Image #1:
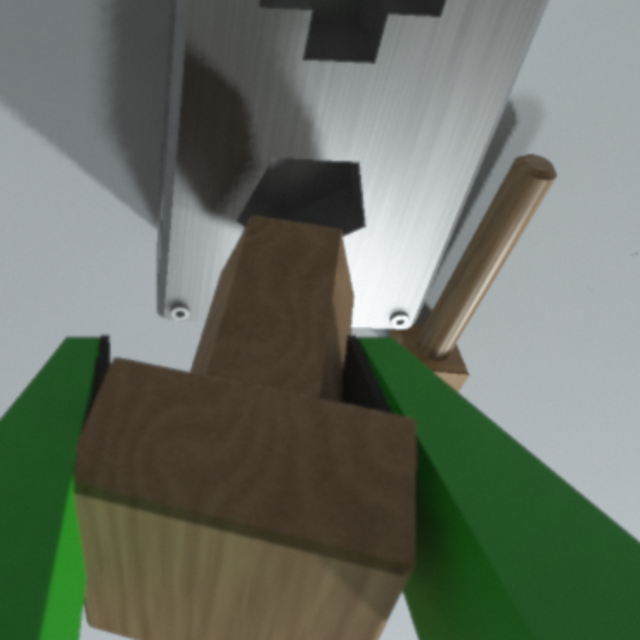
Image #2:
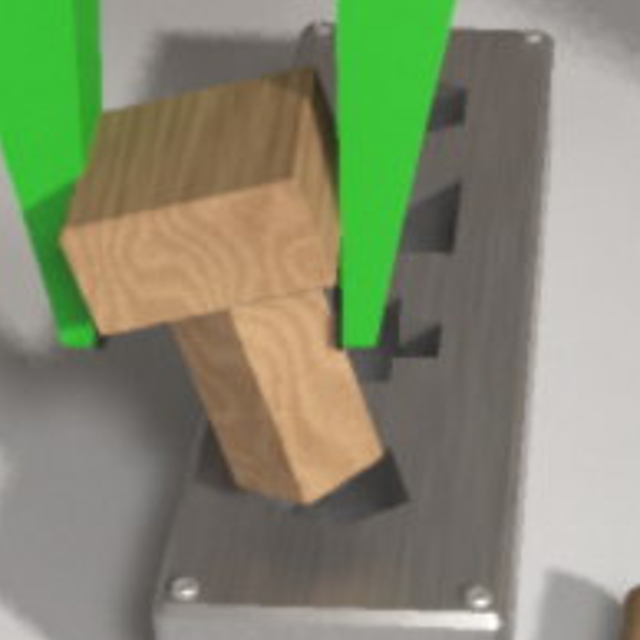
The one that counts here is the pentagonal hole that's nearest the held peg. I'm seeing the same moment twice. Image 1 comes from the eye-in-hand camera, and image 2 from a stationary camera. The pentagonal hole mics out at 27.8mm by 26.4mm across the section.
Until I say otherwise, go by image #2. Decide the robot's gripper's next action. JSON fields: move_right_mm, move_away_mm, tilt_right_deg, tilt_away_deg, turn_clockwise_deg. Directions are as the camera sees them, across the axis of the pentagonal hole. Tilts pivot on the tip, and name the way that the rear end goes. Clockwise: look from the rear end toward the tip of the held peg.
{"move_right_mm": 4.4, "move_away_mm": 5.9, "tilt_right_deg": 15, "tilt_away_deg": -2, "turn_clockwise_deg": 3}
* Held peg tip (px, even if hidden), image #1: (290, 263)
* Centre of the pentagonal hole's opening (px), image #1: (305, 207)
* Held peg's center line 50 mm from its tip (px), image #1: (246, 477)
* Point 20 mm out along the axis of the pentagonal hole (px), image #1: (321, 273)
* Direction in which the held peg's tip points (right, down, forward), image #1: [0.26, -0.63, 0.73]
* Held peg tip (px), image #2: (314, 460)
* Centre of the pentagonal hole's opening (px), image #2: (338, 483)
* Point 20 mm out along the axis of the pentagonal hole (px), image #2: (335, 399)
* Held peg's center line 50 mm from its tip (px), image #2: (227, 239)
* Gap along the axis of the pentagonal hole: 10.5 mm
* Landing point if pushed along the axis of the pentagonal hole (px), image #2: (316, 504)
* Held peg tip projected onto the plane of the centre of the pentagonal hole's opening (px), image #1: (283, 230)
